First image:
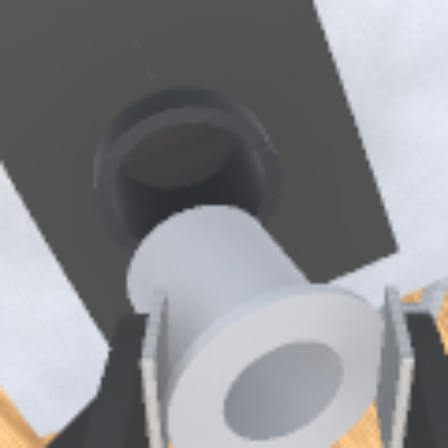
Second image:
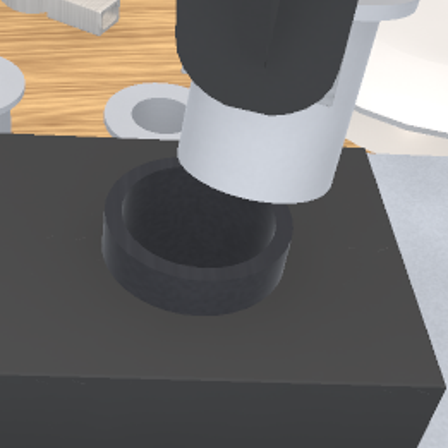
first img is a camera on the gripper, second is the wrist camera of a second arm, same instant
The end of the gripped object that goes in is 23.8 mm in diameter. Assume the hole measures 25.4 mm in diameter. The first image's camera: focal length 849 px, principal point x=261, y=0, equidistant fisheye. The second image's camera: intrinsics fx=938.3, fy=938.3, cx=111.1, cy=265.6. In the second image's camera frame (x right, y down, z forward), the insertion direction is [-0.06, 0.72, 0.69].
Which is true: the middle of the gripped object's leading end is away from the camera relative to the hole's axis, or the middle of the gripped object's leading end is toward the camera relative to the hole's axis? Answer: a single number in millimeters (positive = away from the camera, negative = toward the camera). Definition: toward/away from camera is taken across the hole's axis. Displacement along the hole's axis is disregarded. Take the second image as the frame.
-1.2

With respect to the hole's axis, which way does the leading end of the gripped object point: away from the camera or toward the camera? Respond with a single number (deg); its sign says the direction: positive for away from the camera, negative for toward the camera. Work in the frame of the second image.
-12

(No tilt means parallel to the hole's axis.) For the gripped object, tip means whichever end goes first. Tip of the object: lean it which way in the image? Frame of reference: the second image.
Right

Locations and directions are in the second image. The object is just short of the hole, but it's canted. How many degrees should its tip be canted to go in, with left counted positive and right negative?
-2°

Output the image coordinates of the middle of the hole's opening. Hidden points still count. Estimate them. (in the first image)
x=189, y=191

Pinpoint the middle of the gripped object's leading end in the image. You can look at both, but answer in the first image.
x=200, y=270

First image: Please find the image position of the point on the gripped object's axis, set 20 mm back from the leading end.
x=252, y=347

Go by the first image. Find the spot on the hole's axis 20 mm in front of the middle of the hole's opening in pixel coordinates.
x=208, y=258

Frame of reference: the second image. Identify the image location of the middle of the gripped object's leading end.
x=254, y=165

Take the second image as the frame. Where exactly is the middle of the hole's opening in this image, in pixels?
x=198, y=214

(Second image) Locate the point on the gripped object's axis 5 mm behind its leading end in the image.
x=261, y=135

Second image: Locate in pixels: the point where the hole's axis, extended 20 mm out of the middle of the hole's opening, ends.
x=215, y=112

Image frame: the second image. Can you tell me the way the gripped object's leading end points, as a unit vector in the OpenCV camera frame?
[-0.14, 0.84, 0.53]

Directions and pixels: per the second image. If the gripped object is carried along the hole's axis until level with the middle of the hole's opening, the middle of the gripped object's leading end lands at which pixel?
x=241, y=226

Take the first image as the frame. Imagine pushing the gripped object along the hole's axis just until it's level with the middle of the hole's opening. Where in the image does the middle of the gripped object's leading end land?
x=189, y=228
